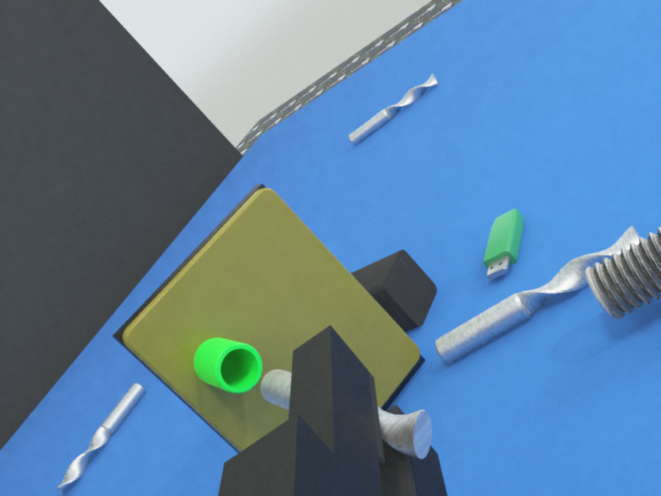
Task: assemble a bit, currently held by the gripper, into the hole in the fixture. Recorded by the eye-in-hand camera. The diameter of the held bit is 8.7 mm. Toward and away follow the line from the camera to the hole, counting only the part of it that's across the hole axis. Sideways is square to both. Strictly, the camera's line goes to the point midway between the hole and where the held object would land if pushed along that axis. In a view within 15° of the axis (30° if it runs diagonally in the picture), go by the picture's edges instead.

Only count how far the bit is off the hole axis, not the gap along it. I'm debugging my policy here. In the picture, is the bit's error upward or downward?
Downward
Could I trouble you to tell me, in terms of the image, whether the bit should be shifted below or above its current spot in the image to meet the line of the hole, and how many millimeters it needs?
Above, 1.5 mm
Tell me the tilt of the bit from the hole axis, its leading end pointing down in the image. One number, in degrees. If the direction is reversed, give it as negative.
0
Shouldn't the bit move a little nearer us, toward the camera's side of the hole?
Yes
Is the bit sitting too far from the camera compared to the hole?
Yes
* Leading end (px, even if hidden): (275, 386)
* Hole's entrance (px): (239, 368)
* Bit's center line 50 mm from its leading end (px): (368, 416)
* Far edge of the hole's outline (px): (257, 374)
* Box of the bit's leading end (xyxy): [262, 372, 287, 399]
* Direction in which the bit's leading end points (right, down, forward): [-0.43, 0.02, 0.90]
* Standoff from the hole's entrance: 17.3 mm
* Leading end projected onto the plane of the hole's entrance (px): (251, 378)
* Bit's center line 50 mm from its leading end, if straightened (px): (368, 416)
